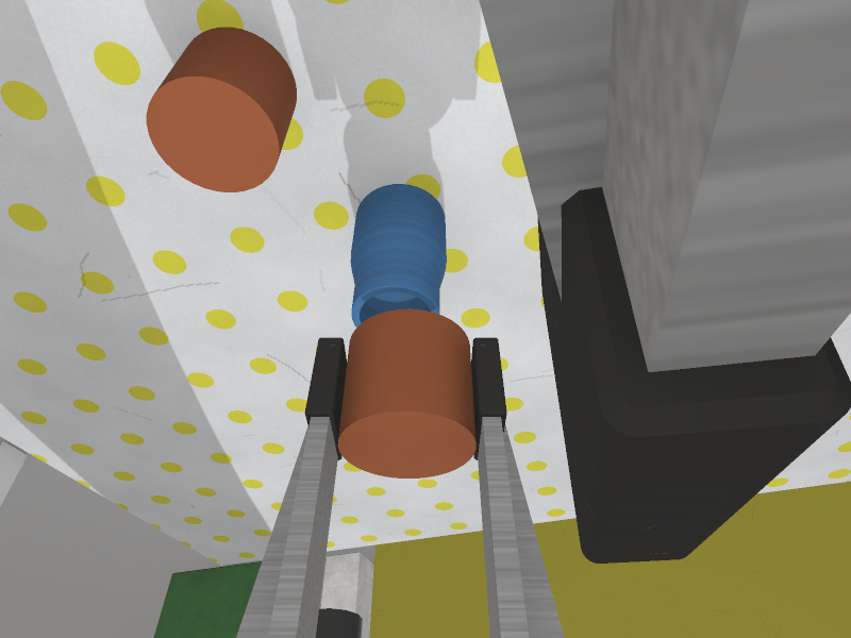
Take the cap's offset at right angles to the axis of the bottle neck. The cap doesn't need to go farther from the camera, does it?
Yes, it does.
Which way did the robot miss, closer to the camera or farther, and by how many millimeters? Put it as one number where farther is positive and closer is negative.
-5.5 mm
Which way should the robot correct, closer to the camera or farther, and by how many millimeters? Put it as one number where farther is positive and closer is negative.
+5.5 mm
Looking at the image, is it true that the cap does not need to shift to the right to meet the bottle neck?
Yes
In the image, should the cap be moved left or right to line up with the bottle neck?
Left
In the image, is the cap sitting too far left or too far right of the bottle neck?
Right
